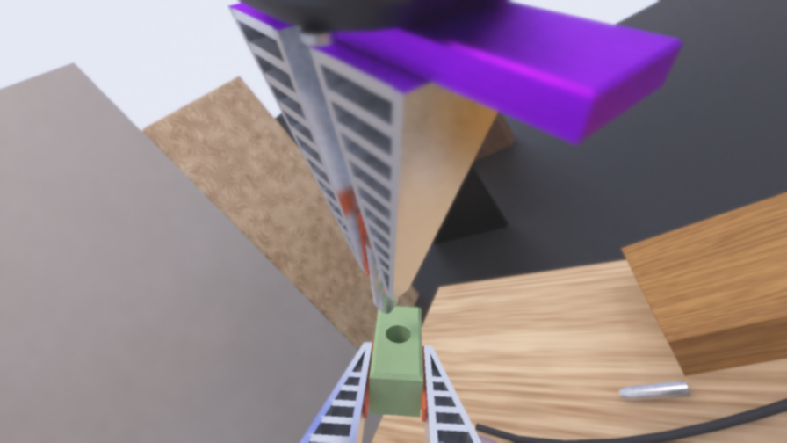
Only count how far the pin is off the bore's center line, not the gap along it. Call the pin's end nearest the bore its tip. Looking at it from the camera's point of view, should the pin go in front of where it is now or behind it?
front
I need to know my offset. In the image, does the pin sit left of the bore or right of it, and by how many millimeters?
Left of it, 5.0 mm
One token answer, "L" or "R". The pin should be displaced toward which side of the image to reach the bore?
R
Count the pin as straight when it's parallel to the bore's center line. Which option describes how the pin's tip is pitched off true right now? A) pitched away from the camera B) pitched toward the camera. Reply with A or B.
A
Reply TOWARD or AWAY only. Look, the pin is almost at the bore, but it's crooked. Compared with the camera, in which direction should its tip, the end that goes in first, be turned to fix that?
TOWARD
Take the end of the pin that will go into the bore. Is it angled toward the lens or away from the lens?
Away from the lens
